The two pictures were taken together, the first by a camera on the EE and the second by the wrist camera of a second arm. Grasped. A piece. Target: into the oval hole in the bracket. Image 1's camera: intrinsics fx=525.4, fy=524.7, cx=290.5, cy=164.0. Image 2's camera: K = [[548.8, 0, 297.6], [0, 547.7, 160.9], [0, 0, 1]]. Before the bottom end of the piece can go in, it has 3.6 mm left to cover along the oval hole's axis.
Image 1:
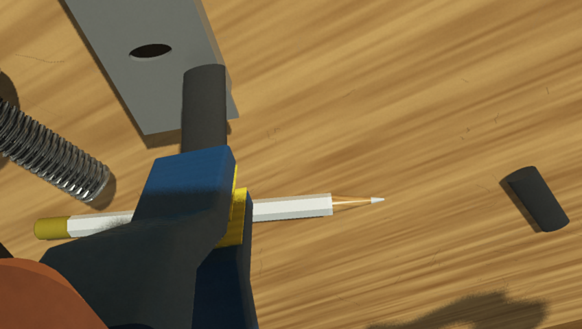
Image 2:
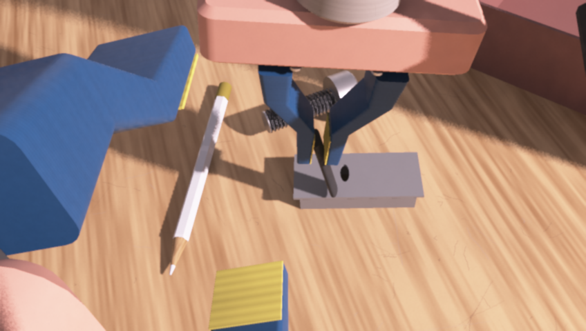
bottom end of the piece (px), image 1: (204,71)
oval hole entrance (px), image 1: (150,52)
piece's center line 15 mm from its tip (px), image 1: (204,113)
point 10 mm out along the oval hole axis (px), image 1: (144,74)
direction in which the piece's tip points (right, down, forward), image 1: [-0.08, -0.85, 0.52]
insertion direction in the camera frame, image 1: [-0.03, -0.74, 0.67]
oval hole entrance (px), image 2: (344,172)
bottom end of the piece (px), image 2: (333,188)
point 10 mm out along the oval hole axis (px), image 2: (345,162)
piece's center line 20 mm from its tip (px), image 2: (325,168)
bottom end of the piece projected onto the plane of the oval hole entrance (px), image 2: (333,192)
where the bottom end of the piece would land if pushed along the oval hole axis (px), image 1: (205,63)
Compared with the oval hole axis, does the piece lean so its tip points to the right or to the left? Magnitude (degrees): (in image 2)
11° right
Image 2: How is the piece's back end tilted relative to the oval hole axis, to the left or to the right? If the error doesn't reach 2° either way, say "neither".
left
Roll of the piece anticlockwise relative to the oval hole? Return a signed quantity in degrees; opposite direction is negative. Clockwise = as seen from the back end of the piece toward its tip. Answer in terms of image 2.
2
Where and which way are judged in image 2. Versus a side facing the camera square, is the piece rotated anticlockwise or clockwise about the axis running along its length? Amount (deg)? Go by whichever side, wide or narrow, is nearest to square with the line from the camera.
12° clockwise
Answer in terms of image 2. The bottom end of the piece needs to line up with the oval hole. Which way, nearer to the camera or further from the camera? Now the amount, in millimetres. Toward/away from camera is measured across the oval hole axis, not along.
14.3 mm further
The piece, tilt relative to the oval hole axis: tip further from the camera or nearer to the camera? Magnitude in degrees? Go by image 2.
1° further
